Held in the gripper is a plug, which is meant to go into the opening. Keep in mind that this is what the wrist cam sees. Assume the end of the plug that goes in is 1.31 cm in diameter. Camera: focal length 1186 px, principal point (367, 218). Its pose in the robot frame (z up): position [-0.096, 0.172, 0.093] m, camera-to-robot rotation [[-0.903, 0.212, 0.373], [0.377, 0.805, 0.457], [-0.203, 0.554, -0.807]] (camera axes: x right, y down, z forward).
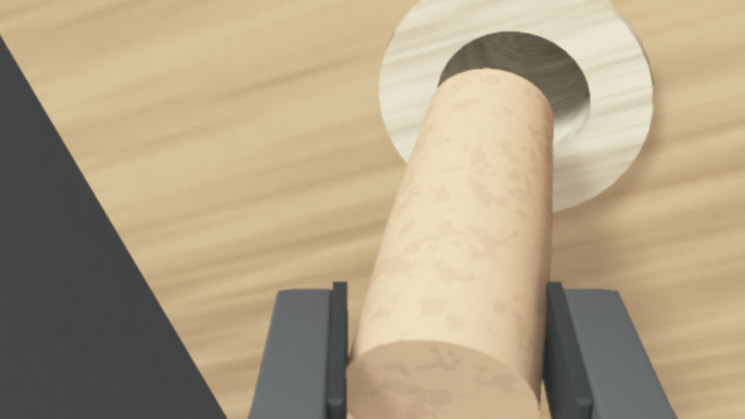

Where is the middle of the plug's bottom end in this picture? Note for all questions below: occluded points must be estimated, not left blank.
(490, 119)
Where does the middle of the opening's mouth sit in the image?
(512, 101)
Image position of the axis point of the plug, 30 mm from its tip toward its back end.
(440, 395)
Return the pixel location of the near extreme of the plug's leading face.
(501, 70)
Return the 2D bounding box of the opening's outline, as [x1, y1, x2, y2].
[436, 31, 590, 166]
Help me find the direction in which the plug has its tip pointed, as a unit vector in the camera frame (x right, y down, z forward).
[0.19, -0.70, 0.69]
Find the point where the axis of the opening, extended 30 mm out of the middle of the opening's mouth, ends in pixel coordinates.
(467, 308)
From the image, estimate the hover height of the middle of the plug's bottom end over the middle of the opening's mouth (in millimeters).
3 mm
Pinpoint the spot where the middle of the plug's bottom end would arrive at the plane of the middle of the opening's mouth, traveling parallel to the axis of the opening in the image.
(494, 101)
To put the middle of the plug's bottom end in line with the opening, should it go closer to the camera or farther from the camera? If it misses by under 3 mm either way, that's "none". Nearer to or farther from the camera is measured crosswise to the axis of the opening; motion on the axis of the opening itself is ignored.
none
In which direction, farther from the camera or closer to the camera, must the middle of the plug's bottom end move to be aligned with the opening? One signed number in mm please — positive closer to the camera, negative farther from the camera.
0
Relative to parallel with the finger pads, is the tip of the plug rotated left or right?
right
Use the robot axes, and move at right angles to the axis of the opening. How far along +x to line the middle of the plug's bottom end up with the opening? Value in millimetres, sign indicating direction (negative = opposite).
-2
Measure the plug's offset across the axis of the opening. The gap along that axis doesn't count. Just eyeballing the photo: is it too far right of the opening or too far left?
It's too far left.
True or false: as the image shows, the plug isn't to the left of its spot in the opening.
False
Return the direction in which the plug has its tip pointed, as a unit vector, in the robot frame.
[-0.06, -0.18, -0.98]
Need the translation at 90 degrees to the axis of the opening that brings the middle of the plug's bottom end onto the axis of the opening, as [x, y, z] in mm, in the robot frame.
[-1.5, 0.5, 0.0]
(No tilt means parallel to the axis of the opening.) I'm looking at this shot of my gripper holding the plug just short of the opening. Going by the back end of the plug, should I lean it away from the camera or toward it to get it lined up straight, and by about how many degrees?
Toward the camera, 10.8°
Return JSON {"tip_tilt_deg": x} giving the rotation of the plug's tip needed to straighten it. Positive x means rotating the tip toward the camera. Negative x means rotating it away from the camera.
{"tip_tilt_deg": -10.8}
